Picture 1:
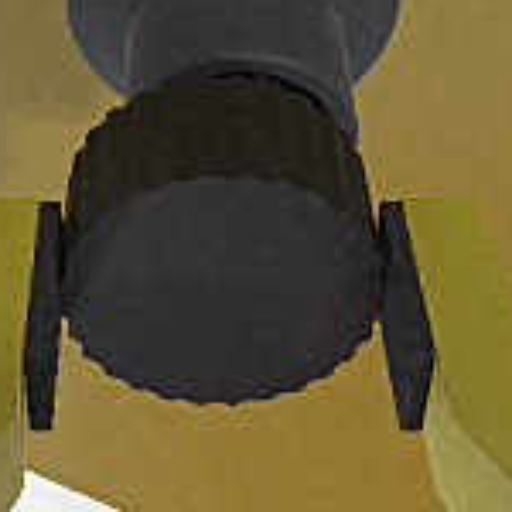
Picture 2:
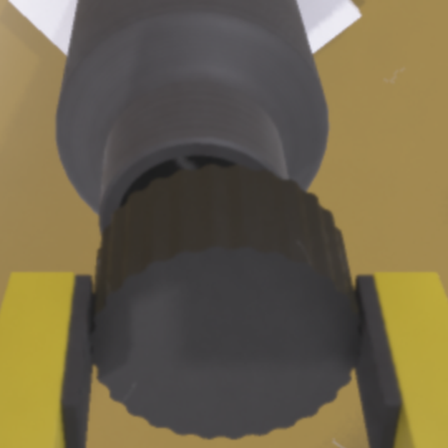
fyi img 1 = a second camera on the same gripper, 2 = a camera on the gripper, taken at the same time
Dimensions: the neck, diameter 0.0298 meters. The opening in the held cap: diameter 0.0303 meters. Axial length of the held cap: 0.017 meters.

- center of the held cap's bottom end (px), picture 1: (216, 193)
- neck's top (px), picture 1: (240, 143)
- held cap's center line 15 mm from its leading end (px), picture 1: (221, 287)
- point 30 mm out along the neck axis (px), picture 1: (251, 346)
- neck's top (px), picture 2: (196, 224)
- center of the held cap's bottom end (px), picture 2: (220, 263)
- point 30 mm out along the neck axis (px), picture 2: (203, 362)
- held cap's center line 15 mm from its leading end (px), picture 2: (225, 341)
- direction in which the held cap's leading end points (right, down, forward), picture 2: [0.00, -0.54, 0.84]
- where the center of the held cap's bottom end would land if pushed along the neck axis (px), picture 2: (217, 227)
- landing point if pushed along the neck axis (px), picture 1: (214, 140)
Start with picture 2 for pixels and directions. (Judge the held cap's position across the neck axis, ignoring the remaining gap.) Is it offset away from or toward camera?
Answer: Away
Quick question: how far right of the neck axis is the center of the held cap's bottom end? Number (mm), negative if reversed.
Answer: 3.2
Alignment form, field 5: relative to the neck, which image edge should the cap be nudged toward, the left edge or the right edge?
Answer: Left edge
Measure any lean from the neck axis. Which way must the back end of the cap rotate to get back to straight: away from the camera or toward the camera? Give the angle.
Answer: Toward the camera, 5°
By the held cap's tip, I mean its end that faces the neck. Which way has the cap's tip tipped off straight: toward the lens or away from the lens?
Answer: Toward the lens, by 5°.
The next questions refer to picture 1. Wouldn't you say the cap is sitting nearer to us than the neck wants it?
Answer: Yes
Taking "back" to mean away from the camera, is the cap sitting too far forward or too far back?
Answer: too far forward
